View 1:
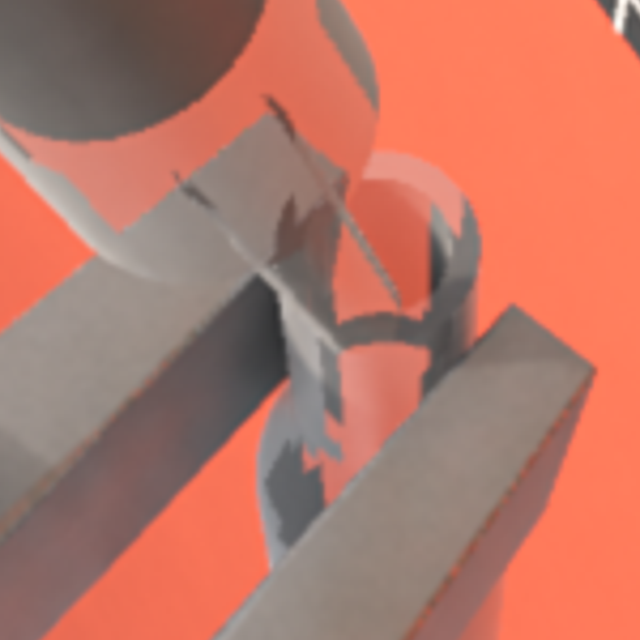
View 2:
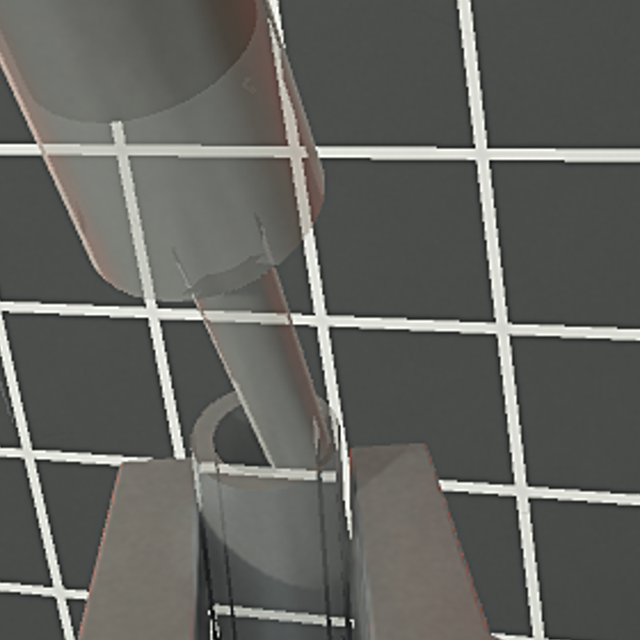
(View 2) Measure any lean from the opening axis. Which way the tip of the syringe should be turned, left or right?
It should be turned to the left.
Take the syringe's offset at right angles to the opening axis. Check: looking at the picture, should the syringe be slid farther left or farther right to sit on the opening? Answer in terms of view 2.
Farther left
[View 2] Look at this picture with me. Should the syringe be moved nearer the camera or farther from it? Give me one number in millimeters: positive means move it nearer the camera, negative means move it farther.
-4.3 mm
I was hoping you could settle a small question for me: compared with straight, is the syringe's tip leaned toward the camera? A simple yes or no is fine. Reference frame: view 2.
No
